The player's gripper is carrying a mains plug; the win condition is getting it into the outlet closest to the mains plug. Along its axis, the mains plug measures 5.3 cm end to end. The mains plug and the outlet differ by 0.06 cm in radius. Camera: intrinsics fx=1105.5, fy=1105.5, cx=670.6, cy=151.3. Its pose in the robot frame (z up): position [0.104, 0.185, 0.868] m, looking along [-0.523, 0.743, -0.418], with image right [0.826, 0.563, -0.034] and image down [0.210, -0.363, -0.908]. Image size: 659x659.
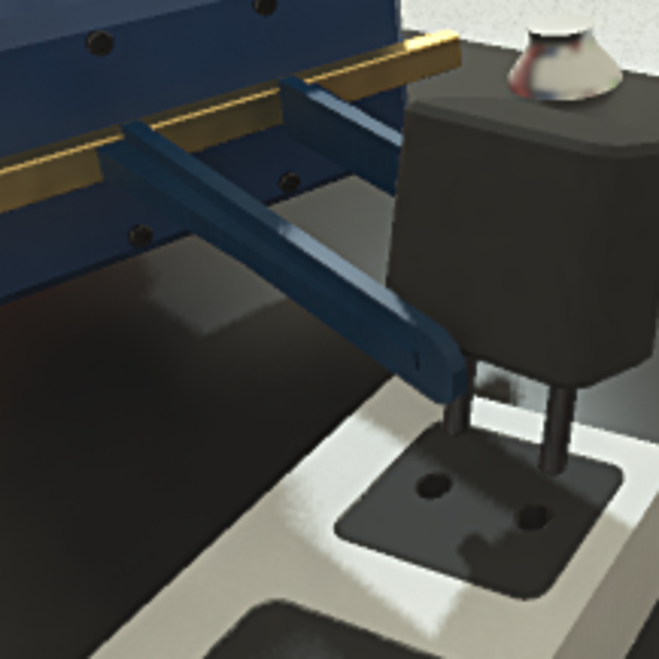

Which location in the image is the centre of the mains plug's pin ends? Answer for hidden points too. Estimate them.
x=502, y=449
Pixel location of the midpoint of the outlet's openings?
x=482, y=500
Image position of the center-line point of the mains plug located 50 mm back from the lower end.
x=544, y=136
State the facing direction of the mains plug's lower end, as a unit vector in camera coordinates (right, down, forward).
[-0.15, 0.98, 0.15]
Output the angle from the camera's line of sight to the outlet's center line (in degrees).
49 degrees
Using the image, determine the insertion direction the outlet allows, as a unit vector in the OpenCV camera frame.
[0.03, 0.91, 0.42]
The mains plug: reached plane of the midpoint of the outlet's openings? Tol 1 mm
no
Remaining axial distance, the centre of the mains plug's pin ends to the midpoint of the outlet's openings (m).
0.012 m
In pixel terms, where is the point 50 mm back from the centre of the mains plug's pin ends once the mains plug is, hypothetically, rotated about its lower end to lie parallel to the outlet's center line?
x=466, y=160
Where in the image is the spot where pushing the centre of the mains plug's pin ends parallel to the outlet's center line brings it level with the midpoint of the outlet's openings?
x=509, y=507
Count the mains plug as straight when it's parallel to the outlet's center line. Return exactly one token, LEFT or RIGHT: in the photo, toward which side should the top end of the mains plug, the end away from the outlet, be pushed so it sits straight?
LEFT
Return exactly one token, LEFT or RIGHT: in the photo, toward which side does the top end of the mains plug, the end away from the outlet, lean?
RIGHT
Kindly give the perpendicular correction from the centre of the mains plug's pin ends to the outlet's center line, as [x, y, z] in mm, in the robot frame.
[-4.9, -1.1, 0.0]
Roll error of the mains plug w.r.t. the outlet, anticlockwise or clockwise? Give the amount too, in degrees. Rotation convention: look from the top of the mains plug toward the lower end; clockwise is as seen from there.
clockwise, 6 degrees
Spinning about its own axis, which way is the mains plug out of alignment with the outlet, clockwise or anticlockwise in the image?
It's out clockwise.
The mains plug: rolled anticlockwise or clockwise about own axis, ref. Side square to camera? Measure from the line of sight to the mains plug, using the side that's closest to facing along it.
clockwise
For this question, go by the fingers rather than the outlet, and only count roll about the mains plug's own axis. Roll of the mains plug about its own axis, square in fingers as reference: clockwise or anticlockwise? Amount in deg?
anticlockwise, 13 degrees
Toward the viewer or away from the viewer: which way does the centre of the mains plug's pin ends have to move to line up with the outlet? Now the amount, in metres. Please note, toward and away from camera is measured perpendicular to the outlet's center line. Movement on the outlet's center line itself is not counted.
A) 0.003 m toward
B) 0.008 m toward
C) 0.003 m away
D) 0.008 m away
C
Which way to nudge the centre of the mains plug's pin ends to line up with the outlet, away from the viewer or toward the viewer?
away
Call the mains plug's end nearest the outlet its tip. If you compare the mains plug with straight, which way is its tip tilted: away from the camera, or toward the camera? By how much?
Toward the camera, 14 degrees
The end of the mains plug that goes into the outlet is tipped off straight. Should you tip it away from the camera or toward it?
away
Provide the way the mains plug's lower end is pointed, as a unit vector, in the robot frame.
[0.01, -0.33, -0.94]
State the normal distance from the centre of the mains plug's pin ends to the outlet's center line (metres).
0.005 m
